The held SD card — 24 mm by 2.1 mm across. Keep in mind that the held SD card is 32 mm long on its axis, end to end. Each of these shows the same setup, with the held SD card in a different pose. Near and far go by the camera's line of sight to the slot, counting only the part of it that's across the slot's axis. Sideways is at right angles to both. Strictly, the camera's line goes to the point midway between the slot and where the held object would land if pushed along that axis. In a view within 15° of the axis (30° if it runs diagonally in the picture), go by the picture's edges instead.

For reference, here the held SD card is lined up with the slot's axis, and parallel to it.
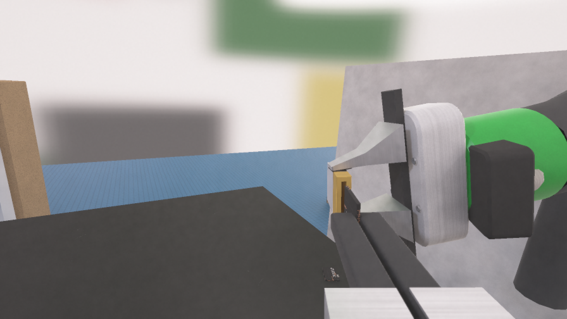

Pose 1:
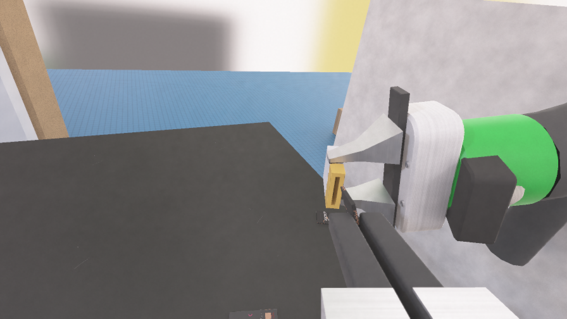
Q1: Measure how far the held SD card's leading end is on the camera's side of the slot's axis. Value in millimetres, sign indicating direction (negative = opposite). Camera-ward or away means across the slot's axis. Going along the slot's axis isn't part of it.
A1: 6
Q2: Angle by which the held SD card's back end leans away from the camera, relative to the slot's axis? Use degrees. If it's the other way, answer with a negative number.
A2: -15.4
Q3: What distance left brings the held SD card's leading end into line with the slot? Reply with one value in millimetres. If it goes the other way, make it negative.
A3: 5
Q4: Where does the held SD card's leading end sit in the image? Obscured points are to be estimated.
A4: (345, 203)

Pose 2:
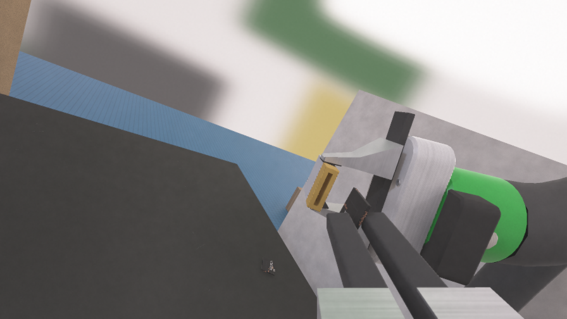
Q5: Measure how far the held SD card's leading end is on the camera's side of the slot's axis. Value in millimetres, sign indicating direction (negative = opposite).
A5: -11
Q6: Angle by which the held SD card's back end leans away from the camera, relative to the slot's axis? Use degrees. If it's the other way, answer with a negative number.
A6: 0.0
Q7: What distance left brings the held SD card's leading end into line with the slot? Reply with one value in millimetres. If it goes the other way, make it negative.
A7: 10
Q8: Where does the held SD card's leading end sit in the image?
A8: (346, 203)

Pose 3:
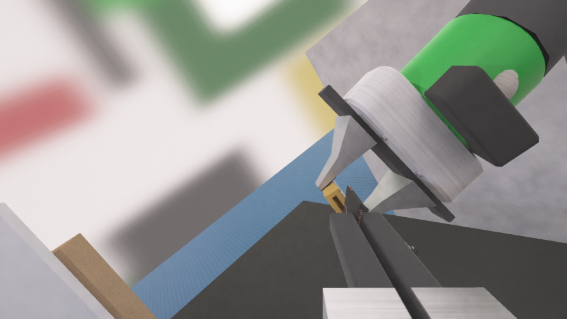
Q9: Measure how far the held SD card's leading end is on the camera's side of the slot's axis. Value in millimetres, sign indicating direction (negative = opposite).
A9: 5
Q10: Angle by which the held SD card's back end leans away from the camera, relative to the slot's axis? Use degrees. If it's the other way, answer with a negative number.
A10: 0.0
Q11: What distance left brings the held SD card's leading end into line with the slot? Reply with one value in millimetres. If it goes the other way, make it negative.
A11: 3
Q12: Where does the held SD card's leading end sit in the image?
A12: (345, 203)

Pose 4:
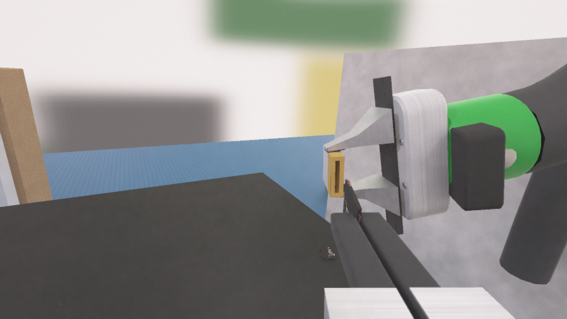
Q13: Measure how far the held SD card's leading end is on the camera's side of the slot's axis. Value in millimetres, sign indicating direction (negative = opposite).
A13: -3
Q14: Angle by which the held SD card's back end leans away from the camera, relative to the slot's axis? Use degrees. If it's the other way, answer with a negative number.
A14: 8.8
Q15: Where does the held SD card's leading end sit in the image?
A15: (345, 196)

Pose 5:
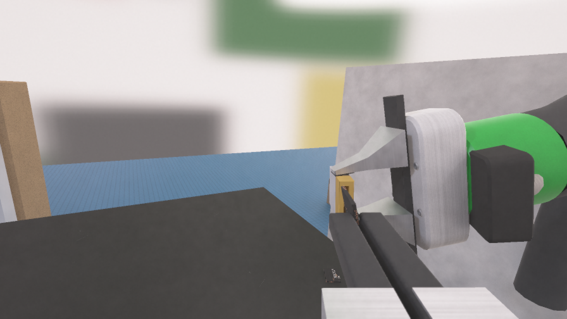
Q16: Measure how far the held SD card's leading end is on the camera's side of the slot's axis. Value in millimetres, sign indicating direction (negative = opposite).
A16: 4
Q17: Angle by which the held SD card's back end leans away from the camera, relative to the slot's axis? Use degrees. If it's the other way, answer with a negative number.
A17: 0.0
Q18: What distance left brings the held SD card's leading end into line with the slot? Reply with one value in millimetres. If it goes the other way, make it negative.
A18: 0
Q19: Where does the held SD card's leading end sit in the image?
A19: (345, 203)

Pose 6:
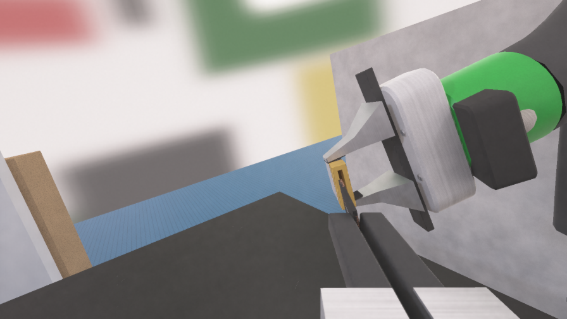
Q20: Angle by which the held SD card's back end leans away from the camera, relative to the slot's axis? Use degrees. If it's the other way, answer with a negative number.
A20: 14.1
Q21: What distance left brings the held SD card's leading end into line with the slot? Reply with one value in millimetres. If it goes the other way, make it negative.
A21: -3
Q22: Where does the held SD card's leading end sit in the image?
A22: (343, 195)
